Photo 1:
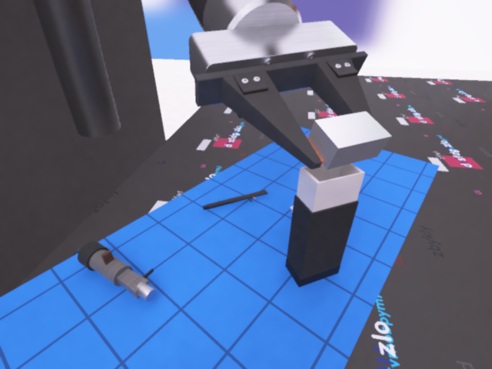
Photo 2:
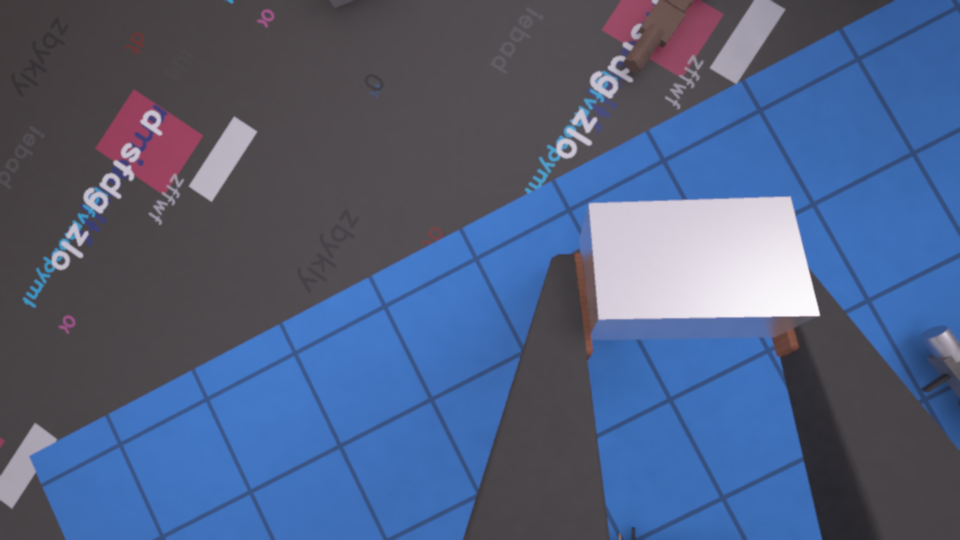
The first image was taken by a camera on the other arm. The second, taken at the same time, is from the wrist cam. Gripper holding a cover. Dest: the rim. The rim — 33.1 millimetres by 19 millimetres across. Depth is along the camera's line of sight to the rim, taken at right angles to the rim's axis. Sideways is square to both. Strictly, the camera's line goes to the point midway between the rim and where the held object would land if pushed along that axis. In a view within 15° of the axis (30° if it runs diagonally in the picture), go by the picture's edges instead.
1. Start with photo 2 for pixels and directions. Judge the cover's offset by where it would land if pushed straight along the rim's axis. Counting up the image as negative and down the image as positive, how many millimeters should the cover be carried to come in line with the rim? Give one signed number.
-1 mm
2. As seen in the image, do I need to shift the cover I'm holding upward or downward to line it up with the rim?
upward
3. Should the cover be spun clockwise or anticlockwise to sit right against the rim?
clockwise
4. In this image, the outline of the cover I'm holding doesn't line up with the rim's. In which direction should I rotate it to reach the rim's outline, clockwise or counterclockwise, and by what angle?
Clockwise, 3°.
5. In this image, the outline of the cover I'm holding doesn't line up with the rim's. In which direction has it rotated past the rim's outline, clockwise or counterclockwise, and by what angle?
Counterclockwise, 3°.
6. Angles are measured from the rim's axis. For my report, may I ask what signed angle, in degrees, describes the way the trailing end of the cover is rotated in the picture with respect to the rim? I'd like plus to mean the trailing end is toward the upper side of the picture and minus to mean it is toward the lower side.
+19°
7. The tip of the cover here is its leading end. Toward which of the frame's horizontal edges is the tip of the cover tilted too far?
Toward the bottom edge
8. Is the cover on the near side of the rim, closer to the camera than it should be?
Yes
